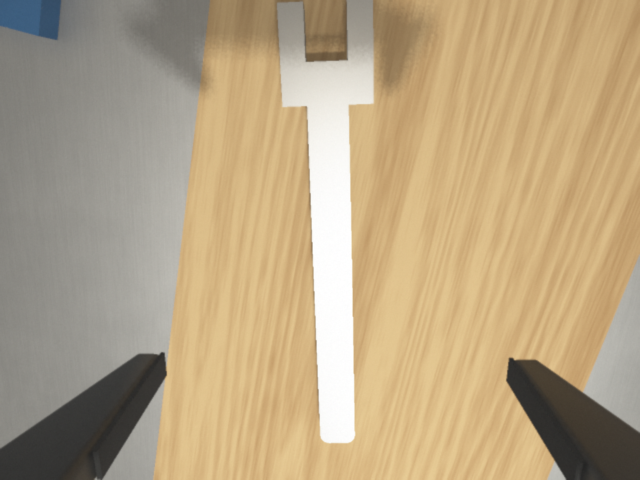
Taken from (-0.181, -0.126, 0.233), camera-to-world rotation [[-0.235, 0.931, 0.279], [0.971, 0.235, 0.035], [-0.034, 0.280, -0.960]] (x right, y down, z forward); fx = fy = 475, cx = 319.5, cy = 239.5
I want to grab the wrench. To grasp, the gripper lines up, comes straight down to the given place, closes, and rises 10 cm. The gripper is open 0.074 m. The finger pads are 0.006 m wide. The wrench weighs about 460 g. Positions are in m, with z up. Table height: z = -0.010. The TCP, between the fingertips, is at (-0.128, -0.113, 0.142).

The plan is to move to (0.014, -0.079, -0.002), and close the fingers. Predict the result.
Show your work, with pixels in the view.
Open fingertips: (270, 452) and (395, 454)
Their height above the table: 0.008 m
Way in: clear.
Between the pads: nothing. They close 0.008 m to the side of it.
Answer: The fingers miss it, and close on air.
